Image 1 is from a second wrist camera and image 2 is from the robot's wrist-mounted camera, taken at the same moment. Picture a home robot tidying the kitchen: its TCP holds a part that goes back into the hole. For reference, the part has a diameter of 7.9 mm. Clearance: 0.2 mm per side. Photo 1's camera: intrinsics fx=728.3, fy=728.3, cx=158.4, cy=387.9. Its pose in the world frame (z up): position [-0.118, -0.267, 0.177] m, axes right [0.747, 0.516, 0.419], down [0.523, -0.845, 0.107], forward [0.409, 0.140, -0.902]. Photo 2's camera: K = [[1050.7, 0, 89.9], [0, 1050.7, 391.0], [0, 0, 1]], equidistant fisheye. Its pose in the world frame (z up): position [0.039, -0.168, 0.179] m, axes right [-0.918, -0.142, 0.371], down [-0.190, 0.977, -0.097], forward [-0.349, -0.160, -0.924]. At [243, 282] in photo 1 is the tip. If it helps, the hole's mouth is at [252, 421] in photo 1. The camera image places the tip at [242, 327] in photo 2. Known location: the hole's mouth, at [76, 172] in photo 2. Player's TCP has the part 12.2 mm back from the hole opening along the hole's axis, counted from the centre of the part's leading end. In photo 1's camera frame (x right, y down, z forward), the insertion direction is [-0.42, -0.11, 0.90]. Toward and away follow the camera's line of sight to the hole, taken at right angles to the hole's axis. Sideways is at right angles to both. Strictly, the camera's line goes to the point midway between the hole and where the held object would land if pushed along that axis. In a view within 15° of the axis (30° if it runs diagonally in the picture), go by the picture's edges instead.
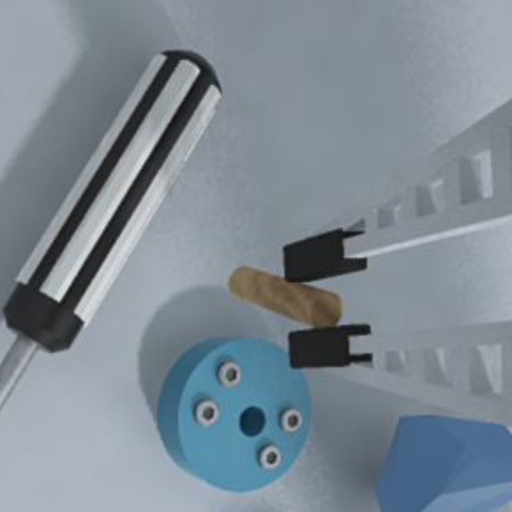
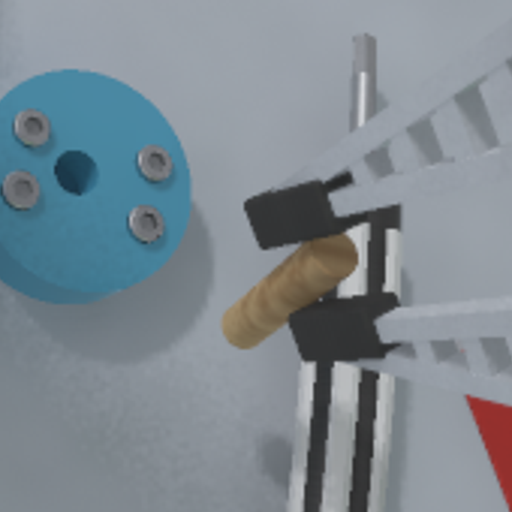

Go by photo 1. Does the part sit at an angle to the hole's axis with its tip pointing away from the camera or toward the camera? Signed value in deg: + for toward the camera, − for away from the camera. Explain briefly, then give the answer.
If it were straight, the part would be seen about 31° from end-on
It's seen about 33° from end-on
Its back end leans 33 - 31 = 2° away from the camera, so its tip points toward the camera
Final answer: +2
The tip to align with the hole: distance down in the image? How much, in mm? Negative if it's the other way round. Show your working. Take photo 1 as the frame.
Tip at [243, 282], hole at [252, 421]
Gap along the axis ≈ 12.2 mm
Pushed straight in, it lands at [218, 283]
Its miss has a component of 132.4 px up in the image
Scale that way ≈ 3.82 px/mm
Offset = 132.4 / 3.82 = 34.7 mm
Final answer: +34.7
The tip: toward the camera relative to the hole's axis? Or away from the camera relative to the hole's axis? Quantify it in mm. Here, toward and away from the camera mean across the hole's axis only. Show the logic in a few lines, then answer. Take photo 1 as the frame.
Photo 1: tip at [243, 282], hole at [252, 421]
Photo 2: tip at [242, 327], hole at [76, 172]
Let g be the gap along the axis, d the offset away from photo 1's camera, and s the offset downward in photo 1
s ≈ -34.7 mm
In photo 1 it looks -10.9 mm out along the axis: 0.55 g + 0.82 d + 0.13 s = -10.9
In photo 2 it looks 5.8 mm out along the axis: 0.46 g - 0.81 d + 0.36 s = 5.8
Solving: g = 11.9 mm, d = -15.8 mm
Final answer: toward, 15.8 mm
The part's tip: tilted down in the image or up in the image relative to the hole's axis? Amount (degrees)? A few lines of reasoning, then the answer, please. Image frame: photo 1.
Tip at [243, 282]
30 mm back along its center line: [318, 308]
If it were straight, that would be at [320, 278]
The difference has a component of 29.2 px down in the image
At about 4.92 px/mm, that's 29.2 / 4.92 = 5.9 mm
Its back end leans asin(5.9 / 30) = 11° that way, so its tip points up in the image
Final answer: up, 11°
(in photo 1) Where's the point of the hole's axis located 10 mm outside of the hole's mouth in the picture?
[273, 427]
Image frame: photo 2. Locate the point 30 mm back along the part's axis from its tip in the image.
[325, 260]
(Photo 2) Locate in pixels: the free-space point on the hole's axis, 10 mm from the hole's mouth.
[98, 155]
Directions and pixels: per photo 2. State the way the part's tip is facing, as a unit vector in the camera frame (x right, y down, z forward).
[-0.28, 0.28, 0.92]
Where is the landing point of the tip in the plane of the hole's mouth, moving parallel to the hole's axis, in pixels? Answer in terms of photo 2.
[208, 337]
